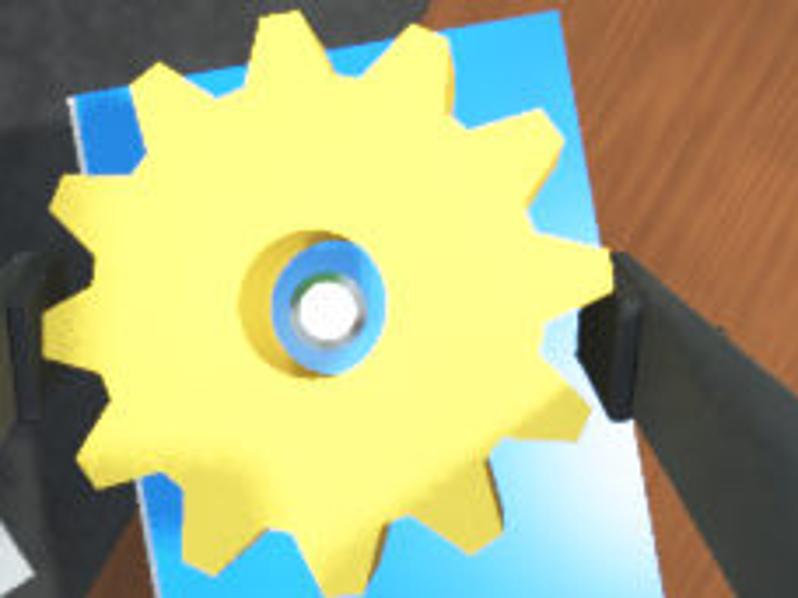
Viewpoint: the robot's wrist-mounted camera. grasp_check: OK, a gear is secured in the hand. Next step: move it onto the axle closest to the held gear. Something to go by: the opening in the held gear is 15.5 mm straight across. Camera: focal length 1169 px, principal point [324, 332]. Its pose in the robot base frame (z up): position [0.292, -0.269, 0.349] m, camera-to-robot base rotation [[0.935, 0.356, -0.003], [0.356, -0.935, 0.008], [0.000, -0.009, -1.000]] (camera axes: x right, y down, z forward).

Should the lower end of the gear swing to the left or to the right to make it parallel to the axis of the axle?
Left
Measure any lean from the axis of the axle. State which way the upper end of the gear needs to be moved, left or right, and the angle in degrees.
Right, 9 degrees
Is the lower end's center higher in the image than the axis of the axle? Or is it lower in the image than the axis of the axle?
Lower
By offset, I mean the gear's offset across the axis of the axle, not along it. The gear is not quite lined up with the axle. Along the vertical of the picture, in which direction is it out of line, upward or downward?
Downward
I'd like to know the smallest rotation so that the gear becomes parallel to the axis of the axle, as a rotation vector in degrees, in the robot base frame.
[-4, 8, 0]
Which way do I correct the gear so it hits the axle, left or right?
left
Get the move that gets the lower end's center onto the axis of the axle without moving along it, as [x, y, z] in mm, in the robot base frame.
[-1.1, 0.5, 0.0]
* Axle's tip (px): [327, 310]
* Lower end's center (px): [335, 307]
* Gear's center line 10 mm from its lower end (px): [322, 306]
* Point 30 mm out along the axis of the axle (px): [328, 304]
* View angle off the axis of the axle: 2°
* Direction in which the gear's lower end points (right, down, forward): [0.16, 0.00, 0.99]
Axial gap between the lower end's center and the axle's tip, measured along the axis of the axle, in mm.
Can't tell exactly when looking along the axis: roughly 35 to 55 mm. A look from the side would settle it.
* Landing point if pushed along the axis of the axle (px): [333, 316]
